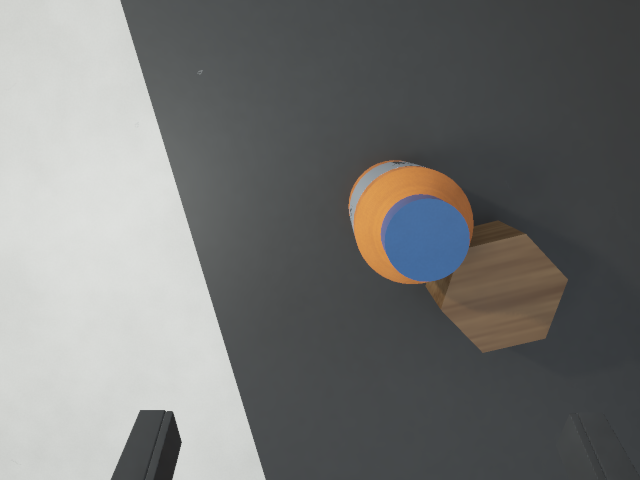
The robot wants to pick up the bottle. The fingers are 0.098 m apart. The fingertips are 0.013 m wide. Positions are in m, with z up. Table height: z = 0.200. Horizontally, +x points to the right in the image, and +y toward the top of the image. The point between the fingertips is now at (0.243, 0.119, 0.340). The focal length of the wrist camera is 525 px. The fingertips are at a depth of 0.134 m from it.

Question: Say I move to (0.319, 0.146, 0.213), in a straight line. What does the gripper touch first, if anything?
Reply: The bottle

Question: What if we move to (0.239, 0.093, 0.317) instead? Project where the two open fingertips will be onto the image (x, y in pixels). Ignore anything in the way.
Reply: (191, 463) and (509, 465)

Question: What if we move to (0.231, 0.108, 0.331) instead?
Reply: (147, 446) and (500, 449)
